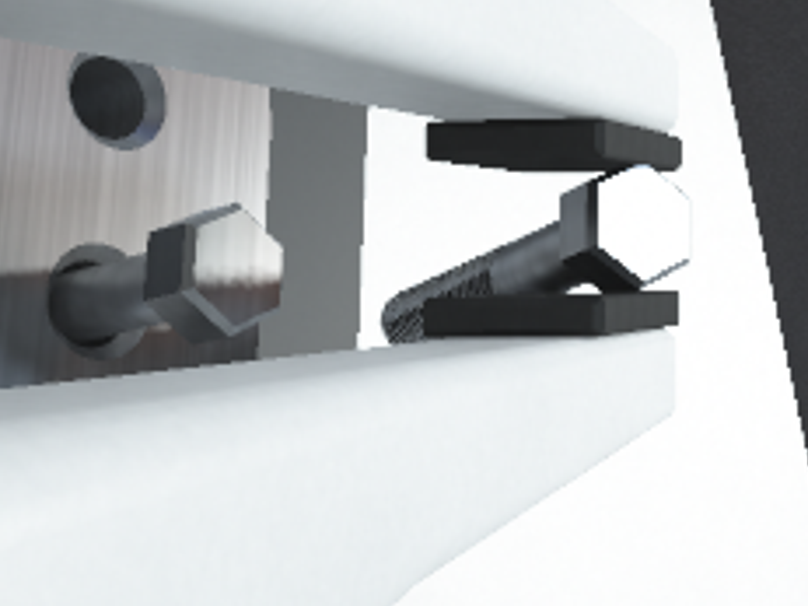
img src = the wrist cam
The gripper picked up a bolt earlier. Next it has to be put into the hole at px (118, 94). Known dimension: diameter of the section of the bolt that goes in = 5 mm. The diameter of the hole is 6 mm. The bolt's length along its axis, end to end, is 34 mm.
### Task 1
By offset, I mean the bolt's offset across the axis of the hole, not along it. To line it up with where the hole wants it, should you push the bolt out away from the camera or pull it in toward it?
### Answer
Pull in
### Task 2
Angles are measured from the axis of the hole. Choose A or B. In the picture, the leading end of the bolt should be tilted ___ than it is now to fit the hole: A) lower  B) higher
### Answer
B
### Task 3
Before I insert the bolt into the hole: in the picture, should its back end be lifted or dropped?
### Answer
Dropped
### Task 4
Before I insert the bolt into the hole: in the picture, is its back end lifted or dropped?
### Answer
Lifted
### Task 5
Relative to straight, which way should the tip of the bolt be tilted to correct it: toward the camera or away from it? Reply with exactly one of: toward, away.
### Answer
toward
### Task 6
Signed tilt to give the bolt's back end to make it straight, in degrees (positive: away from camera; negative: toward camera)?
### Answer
+20.2°
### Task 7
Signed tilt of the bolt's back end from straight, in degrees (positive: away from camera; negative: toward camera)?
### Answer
-20.2°
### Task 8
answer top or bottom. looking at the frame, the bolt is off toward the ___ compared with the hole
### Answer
bottom
